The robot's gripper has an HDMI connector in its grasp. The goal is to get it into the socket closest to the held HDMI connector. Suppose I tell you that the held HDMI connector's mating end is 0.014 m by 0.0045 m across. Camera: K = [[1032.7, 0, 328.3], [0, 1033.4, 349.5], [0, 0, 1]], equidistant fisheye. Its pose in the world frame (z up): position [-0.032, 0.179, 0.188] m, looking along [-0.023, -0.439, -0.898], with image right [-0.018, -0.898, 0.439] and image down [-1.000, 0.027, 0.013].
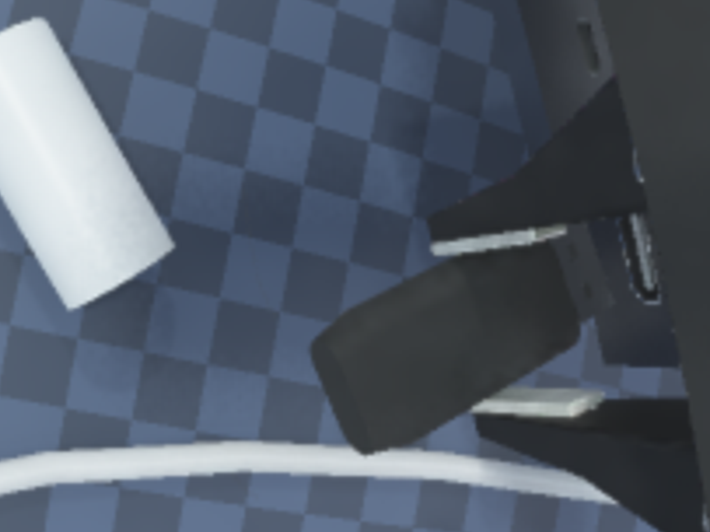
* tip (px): x=590, y=260
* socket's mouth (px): x=638, y=253
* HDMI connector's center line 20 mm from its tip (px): x=491, y=315
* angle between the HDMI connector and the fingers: 92.7 deg
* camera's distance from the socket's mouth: 15.5 cm
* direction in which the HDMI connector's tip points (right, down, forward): [0.81, -0.42, 0.40]
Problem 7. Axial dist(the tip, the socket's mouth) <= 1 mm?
no
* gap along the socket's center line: 5.4 mm
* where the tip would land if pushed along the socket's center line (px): x=616, y=252
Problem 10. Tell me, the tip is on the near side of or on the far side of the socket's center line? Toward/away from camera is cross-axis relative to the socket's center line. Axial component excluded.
far side
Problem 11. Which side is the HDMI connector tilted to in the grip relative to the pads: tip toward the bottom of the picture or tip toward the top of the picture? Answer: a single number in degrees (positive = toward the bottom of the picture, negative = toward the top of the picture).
-8.9
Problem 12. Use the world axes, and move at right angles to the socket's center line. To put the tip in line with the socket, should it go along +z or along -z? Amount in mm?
4.7 mm +z
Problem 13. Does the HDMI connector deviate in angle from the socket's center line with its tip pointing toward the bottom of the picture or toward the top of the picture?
up
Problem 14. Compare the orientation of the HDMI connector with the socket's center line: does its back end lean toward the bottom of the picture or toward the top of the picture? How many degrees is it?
8.7 deg down
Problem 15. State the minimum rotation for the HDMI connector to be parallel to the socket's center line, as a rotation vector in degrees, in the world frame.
[0, 0, -9]
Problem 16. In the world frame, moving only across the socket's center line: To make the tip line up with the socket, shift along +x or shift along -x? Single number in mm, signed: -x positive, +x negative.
0.5
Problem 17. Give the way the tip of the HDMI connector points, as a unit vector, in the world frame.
[0.40, -0.92, -0.01]
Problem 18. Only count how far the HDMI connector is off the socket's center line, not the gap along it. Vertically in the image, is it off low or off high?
High
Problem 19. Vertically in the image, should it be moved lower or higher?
Lower
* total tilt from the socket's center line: 8.8 deg
